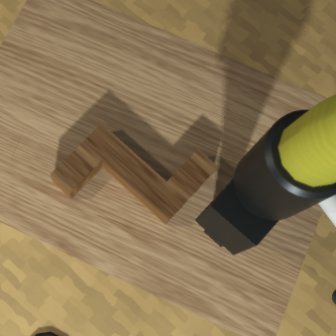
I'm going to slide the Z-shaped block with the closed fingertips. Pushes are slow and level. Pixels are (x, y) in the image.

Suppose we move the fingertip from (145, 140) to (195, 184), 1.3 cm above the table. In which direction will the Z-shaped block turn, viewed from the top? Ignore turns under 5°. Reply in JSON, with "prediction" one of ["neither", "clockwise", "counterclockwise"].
{"prediction": "clockwise"}
